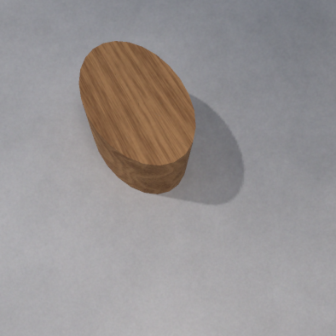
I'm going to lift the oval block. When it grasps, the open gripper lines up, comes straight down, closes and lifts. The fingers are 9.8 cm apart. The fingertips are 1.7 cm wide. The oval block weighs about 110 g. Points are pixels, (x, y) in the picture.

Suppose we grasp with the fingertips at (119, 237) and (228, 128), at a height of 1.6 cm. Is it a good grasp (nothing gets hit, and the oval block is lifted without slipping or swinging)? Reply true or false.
false
